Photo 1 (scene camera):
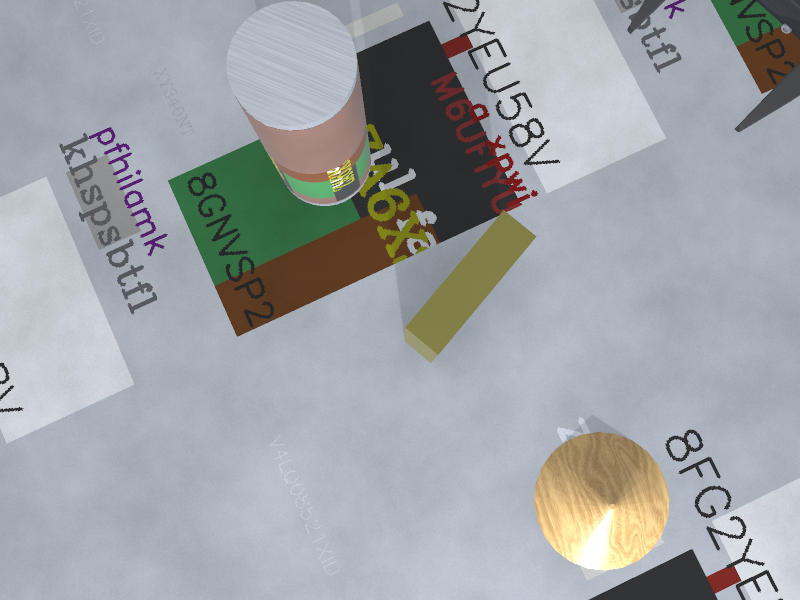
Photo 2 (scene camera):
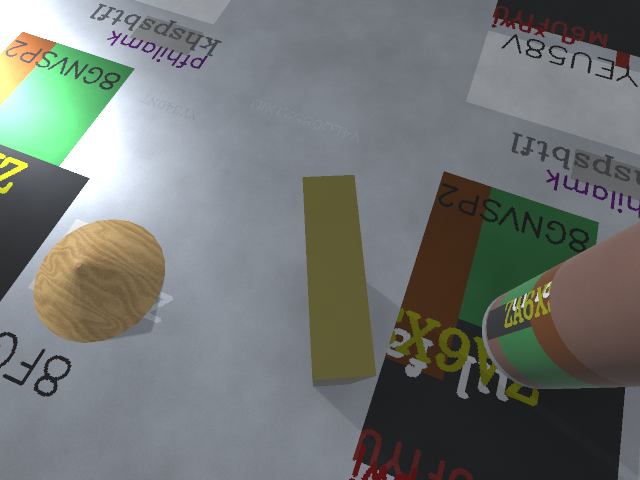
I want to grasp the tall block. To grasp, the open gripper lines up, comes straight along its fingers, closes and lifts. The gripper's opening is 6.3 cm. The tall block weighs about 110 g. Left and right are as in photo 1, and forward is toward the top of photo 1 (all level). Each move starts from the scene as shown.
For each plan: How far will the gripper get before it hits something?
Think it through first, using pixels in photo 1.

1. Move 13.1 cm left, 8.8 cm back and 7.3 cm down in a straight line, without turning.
Path of the gripper's tip: [683, 79] to [391, 294]
Height above the table: 10.2 cm to 2.9 cm
After 14.5 cm, a finger hits the tall block at [477, 307].
Answer: About 14.5 cm

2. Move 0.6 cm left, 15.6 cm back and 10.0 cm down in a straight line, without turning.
Path of the gripper's tip: [683, 79] to [620, 424]
Height above the table: 10.2 cm to 0.2 cm
After 15.0 cm, the body of the gripper hits the table at [744, 326].
Answer: About 15.0 cm

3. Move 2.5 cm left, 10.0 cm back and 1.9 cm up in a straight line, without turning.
Path of the gripper's tip: [683, 79] to [648, 296]
Height above the table: 10.2 cm to 12.1 cm
Nothing is in the way.
Answer: All the way
